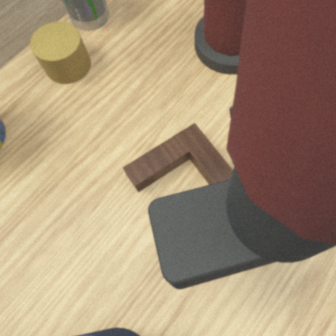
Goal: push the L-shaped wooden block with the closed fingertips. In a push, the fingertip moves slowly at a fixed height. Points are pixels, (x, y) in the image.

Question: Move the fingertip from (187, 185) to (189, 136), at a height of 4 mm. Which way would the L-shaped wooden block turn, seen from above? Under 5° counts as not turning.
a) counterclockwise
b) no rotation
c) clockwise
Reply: c
